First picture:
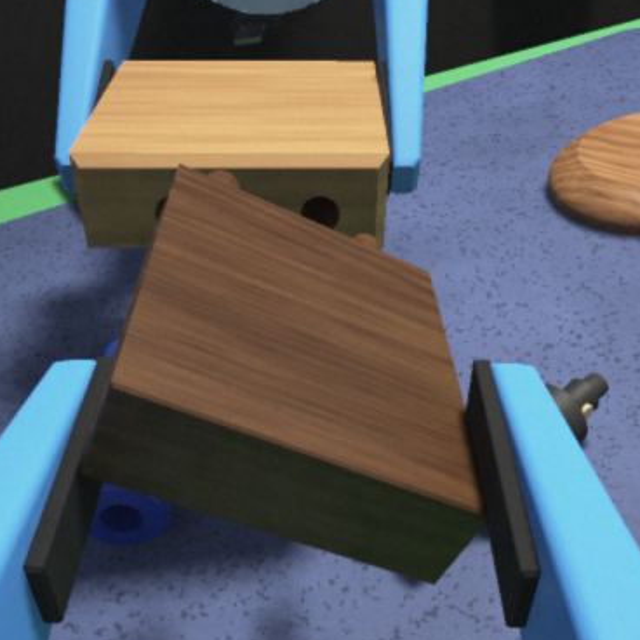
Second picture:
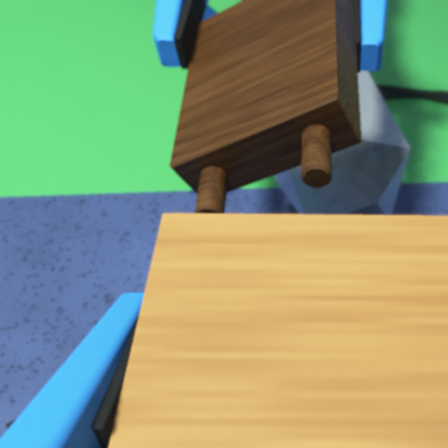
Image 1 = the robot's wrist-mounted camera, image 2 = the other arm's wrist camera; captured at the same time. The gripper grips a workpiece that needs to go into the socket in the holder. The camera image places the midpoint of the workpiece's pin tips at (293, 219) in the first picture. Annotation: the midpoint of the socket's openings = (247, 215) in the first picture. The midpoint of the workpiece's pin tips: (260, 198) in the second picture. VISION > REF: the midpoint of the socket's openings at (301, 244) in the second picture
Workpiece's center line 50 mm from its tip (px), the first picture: (292, 374)
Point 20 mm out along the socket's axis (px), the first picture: (239, 265)
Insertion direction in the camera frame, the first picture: [0.00, -0.64, 0.77]
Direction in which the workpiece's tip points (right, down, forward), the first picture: [-0.02, -0.62, 0.79]
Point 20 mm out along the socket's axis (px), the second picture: (304, 181)
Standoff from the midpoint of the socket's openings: 10.1 mm
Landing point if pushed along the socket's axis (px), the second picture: (257, 232)
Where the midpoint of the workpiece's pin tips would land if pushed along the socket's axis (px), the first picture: (295, 195)
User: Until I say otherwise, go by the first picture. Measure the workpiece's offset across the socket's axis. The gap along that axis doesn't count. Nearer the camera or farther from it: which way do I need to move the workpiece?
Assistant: Farther from it.
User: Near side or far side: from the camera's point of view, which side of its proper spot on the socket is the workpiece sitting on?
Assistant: Near side
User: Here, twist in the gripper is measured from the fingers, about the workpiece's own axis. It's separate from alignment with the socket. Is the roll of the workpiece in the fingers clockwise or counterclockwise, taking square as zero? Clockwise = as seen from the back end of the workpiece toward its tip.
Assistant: Clockwise
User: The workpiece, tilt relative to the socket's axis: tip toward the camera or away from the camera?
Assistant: Away
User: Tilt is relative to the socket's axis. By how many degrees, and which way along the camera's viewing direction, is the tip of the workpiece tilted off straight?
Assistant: 2° away from the camera
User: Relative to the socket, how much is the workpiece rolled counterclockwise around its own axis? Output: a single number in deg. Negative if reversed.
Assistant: -25
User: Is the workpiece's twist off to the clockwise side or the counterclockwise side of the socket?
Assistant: clockwise
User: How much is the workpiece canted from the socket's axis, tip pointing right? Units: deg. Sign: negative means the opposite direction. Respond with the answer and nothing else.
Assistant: -1
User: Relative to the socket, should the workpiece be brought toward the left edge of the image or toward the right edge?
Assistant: It should be brought toward the left edge.
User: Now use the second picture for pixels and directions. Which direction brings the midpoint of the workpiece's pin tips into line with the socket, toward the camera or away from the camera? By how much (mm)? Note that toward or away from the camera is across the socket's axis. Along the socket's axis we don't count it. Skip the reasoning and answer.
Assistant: Away, 2.8 mm
